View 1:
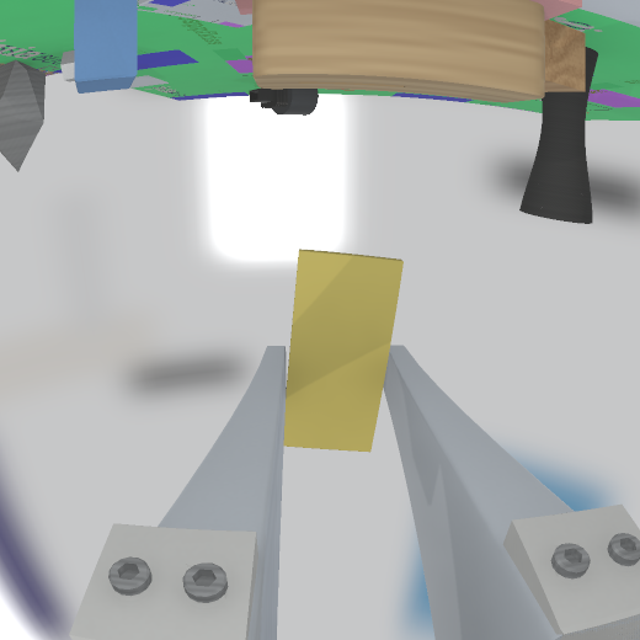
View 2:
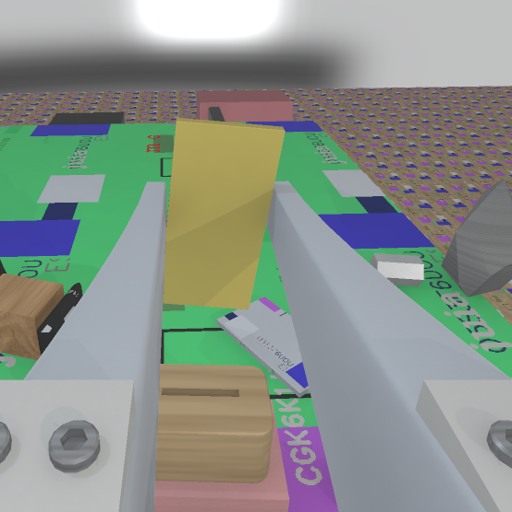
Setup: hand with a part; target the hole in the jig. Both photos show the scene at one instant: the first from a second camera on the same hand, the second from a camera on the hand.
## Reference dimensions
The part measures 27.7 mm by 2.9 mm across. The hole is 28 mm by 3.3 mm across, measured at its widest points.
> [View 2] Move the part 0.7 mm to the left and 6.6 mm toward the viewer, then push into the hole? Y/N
No. That move goes the wrong way. Swing the part's tail end 6° to the left and 2° away from the viewer, pivoting on its leading end. Move the part 0.7 mm to the left and 6.6 mm away from the viewer. Then push it straight in.
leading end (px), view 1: x=351, y=254
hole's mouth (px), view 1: x=352, y=83
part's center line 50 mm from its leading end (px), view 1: x=330, y=420
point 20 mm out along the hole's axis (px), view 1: x=352, y=157
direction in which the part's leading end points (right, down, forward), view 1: [0.09, -0.92, -0.38]
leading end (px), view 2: x=204, y=303
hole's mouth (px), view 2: x=200, y=392
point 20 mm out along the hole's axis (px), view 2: x=201, y=350
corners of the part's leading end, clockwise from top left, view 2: x=159, y=297, x=247, y=303, x=248, y=310, x=159, y=303
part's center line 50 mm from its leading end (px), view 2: x=225, y=158
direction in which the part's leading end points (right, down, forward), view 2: [-0.09, 0.88, 0.47]
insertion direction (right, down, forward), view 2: [0.01, 0.91, 0.43]
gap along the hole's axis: 45.4 mm
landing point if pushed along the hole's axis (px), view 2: x=202, y=407
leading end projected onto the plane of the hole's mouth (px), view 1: x=353, y=80
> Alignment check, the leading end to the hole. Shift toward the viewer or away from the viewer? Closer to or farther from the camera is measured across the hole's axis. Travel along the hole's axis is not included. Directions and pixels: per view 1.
away
